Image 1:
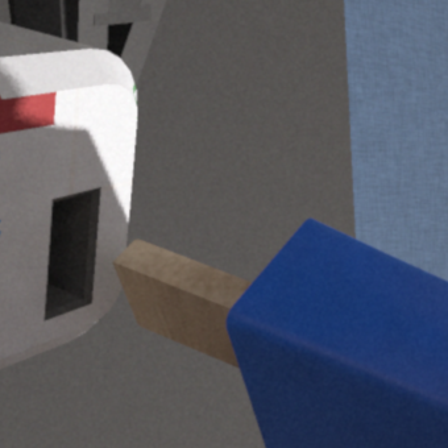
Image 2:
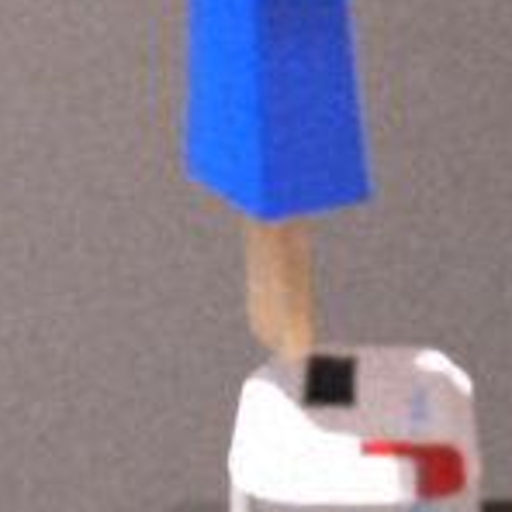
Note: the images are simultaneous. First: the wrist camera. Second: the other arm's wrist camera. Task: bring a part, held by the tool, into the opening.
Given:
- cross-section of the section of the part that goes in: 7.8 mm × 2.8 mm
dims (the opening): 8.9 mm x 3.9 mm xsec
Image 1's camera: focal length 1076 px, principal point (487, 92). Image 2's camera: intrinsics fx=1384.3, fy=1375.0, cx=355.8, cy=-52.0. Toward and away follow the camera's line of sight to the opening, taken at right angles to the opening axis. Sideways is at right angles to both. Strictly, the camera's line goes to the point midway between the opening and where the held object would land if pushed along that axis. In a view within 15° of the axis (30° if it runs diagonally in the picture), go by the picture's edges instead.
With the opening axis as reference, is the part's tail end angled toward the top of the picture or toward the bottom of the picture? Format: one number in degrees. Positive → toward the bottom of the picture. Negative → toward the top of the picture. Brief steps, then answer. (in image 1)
Tip at (135, 282)
20 mm back along its center line: (341, 365)
If it were straight, that would be at (337, 360)
The difference has a component of 3.1 px toward the bottom of the picture
At about 14.02 px/mm, that's 3.1 / 14.02 = 0.2 mm
Its tail end leans asin(0.2 / 20) = 1° that way, so its tip points toward the top of the picture
=> 1
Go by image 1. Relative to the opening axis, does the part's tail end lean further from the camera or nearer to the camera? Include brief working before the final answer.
If it were straight, the part would be seen about 51° from end-on
It's seen about 54° from end-on
Its tail end leans 54 - 51 = 3° further from the camera, so its tip points nearer to the camera
=> further
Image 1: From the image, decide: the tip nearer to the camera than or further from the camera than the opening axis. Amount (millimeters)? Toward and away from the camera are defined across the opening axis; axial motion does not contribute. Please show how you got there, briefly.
Image 1: tip at (135, 282), opening at (72, 253)
Image 2: tip at (279, 342), opening at (330, 379)
Let g be the gap along the axis, d the offset away from image 1's camera, and s the offset downward in image 1
s ≈ 0.3 mm
In image 1 it looks 5.4 mm out along the axis: 0.74 g + 0.67 d = 5.4
In image 2 it looks -4.8 mm across the axis (right is positive): -0.85 d + 0.53 s = -4.8
Solving: g = 2.0 mm, d = 5.8 mm
=> 5.8 mm further
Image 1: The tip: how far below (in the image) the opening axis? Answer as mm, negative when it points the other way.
0.3
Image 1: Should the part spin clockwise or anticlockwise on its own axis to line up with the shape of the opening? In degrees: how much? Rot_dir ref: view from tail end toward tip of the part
30 deg clockwise
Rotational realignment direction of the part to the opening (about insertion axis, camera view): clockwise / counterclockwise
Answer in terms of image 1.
clockwise
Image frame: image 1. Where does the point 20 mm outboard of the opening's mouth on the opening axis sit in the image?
(278, 332)
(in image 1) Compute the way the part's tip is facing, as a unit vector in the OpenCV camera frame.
[-0.89, -0.24, 0.38]
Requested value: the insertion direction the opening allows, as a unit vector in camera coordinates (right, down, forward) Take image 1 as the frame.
[-0.88, -0.21, 0.42]
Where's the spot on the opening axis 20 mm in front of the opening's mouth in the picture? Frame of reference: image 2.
(330, 172)
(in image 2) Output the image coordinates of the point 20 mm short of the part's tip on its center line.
(270, 136)
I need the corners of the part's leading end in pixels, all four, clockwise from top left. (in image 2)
(249, 331), (275, 324), (311, 354), (284, 361)
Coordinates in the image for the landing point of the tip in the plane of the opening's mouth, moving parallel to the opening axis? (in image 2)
(279, 362)
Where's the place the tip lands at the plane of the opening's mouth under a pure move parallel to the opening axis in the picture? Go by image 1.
(117, 274)
